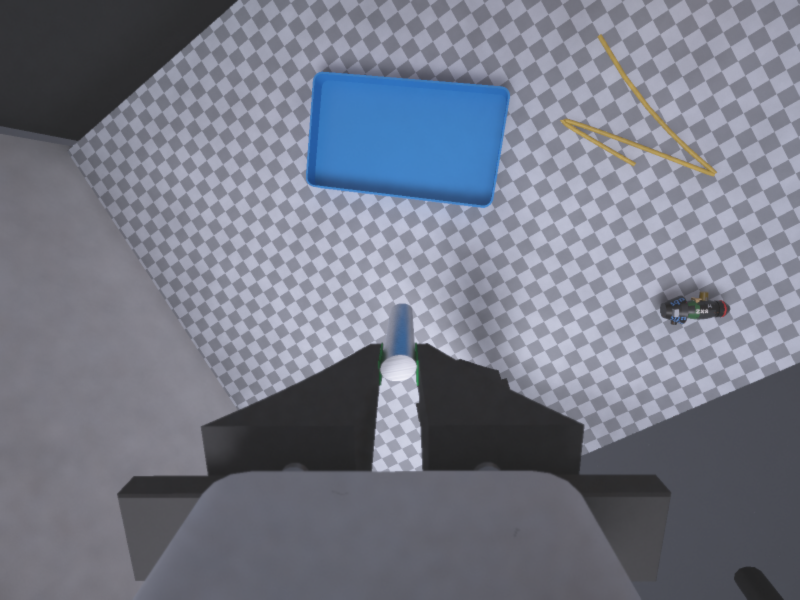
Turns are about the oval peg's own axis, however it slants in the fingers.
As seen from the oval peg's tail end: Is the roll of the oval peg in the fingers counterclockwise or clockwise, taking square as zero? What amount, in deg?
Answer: Counterclockwise, 10°
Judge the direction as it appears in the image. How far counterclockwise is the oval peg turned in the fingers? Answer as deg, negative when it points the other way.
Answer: +10
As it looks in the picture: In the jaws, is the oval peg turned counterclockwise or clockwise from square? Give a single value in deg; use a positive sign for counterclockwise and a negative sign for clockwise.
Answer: +10
